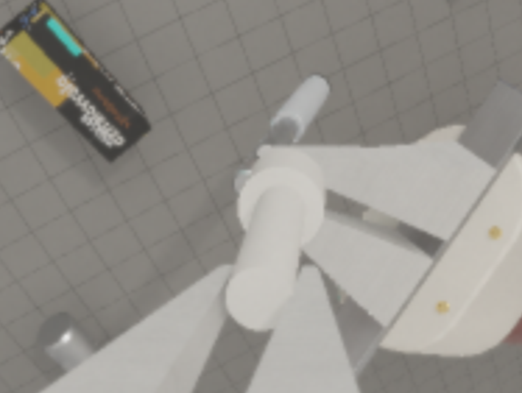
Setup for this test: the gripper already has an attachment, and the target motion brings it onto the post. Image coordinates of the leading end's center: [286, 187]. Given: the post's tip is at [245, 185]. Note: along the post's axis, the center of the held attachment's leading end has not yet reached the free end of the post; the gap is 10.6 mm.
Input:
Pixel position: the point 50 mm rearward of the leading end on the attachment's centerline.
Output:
[269, 255]

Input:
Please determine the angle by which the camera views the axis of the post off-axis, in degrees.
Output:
23°

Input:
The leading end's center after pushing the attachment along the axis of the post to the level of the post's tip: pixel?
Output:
[294, 173]

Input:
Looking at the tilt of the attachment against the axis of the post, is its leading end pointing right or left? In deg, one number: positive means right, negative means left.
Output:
-7

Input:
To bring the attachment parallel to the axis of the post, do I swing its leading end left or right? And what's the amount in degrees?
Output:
Right, 7°

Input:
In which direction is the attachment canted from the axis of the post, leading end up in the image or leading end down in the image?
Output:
Down

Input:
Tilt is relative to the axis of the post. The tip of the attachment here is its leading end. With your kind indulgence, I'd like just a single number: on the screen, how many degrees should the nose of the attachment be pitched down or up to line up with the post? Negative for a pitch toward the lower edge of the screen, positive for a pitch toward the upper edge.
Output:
+4°

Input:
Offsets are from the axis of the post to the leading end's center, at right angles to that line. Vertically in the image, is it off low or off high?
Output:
High

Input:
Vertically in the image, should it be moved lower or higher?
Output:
Lower
